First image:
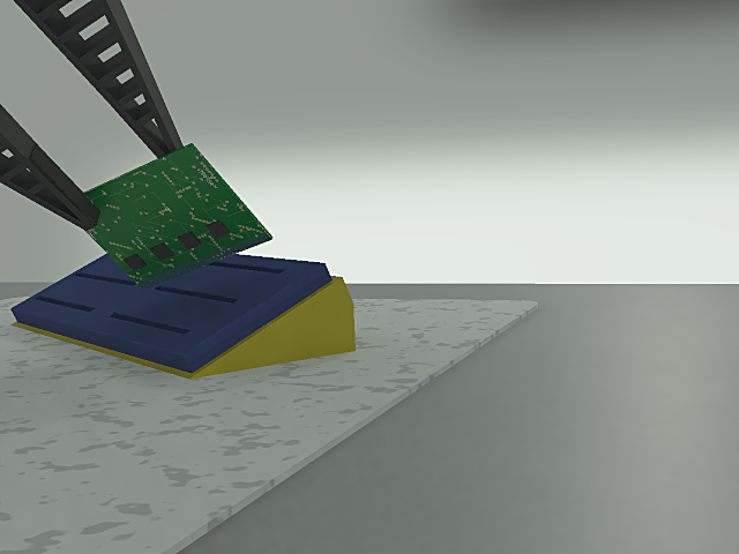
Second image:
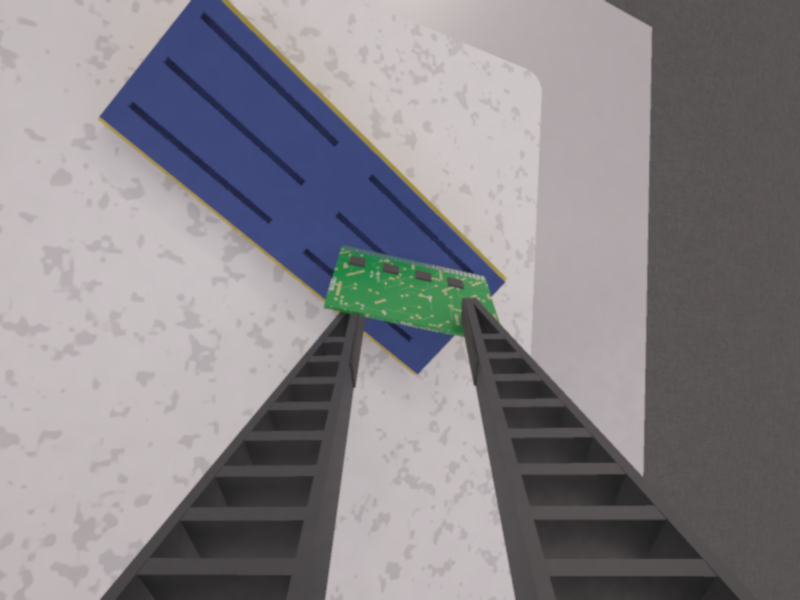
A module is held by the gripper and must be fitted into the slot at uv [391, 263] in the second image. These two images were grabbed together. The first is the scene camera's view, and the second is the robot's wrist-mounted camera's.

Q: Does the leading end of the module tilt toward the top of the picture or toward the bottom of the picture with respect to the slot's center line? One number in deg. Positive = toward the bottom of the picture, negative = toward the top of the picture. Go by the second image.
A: -16
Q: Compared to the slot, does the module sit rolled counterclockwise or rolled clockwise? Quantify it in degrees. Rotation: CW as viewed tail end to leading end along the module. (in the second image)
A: Counterclockwise, 31 degrees
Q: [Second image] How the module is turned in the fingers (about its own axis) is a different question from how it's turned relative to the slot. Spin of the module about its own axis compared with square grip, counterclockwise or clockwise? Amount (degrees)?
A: Clockwise, 16 degrees
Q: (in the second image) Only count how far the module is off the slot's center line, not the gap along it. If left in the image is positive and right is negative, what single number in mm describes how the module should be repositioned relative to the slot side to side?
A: +8.8 mm
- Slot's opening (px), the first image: (193, 293)
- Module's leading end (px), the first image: (205, 264)
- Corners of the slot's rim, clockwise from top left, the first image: (153, 288), (158, 285), (239, 298), (233, 302)
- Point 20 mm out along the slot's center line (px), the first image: (171, 247)
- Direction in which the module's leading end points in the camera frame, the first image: [0.54, 0.66, 0.52]
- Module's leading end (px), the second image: (414, 262)
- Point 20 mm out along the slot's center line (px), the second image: (399, 272)
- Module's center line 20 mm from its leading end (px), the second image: (415, 285)
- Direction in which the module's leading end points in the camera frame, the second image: [0.02, -0.53, 0.85]
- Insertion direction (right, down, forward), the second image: [-0.16, -0.27, 0.95]
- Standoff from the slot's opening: 9.0 mm
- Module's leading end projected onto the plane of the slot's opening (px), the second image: (410, 258)
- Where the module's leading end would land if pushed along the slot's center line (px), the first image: (215, 284)
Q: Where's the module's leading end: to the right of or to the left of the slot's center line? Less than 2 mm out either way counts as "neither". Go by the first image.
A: Right
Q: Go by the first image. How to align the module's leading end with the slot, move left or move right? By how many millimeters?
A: Left, 8.8 mm
